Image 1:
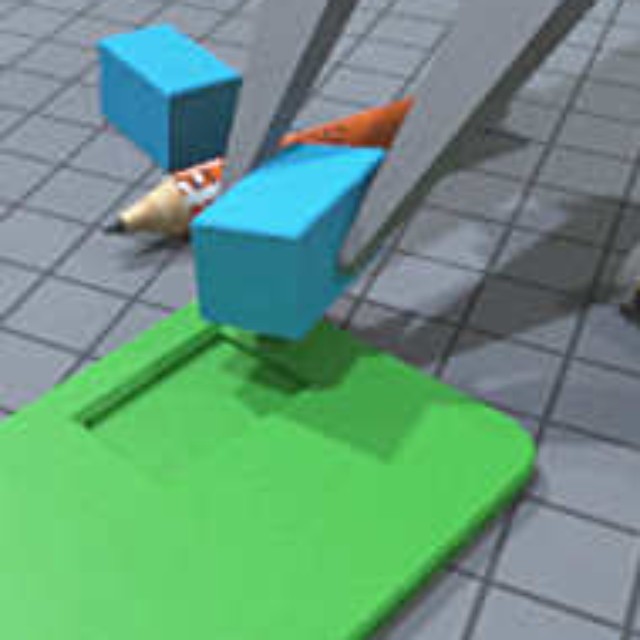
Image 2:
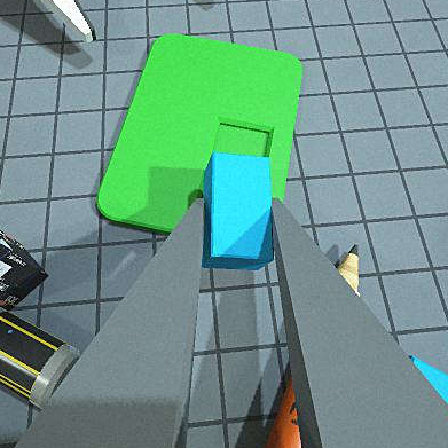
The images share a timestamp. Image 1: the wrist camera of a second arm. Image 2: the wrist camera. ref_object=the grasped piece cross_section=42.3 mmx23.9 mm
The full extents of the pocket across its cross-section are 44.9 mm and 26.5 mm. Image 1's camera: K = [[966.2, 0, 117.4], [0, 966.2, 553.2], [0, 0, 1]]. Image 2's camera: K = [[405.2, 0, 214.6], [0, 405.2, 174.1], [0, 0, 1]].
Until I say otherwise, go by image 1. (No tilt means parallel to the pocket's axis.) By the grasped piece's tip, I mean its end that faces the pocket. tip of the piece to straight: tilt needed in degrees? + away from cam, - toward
+6°
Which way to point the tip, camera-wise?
Away from the camera.
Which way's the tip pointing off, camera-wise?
Toward the camera.
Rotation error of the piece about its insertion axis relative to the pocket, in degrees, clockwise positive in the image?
-11
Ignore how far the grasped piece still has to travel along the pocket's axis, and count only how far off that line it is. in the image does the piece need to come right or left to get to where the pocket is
left
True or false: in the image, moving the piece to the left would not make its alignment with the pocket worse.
True
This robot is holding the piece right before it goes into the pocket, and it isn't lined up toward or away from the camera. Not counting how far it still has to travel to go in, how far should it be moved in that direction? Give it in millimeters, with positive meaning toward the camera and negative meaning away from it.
+29 mm
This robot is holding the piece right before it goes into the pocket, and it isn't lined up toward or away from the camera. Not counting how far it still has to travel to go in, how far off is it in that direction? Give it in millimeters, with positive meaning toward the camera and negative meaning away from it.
-29 mm
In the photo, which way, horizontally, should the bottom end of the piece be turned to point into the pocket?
Left
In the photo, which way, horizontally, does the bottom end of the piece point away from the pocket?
Right
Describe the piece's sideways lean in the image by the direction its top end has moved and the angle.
Left, 8°
